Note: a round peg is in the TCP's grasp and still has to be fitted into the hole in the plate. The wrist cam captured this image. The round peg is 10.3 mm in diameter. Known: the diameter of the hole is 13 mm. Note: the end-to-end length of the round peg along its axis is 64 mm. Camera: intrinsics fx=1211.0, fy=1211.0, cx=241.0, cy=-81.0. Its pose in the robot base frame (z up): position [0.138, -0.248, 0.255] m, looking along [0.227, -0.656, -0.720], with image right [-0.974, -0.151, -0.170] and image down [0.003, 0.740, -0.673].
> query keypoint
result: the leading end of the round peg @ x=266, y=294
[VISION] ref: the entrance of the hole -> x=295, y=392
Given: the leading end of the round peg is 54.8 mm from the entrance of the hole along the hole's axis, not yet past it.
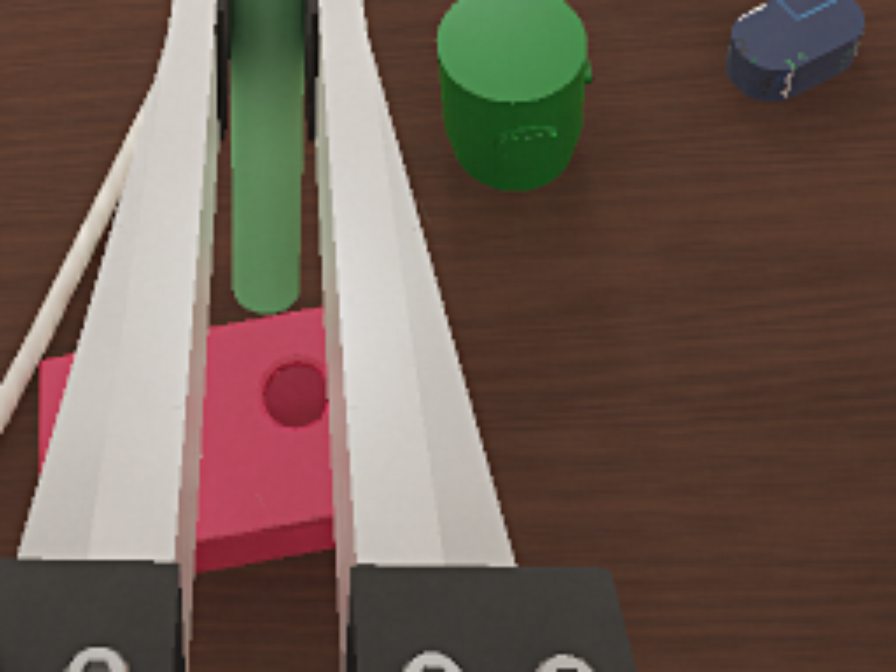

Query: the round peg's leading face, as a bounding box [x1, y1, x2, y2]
[242, 277, 290, 313]
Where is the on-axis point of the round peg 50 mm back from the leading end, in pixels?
x=267, y=29
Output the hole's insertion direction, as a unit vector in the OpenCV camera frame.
[0.17, 0.67, 0.72]
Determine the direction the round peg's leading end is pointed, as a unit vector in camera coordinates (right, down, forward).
[0.01, 0.88, 0.48]
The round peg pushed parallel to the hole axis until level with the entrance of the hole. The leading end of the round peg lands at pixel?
x=311, y=424
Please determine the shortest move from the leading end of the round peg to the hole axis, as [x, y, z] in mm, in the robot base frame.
[3.7, -5.9, 0.0]
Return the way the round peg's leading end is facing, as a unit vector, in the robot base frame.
[0.11, 0.33, -0.94]
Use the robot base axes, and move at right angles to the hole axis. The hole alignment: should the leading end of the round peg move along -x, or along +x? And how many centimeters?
+x, 0.37 cm
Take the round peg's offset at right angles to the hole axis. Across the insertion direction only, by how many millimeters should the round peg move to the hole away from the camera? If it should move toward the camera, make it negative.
+7.0 mm
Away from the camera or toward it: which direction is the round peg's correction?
Away from the camera.
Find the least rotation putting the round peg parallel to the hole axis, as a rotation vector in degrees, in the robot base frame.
[-19, 6, 0]
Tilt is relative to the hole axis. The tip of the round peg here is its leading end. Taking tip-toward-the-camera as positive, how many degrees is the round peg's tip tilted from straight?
15 degrees
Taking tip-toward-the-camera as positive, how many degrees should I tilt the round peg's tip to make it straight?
-15 degrees
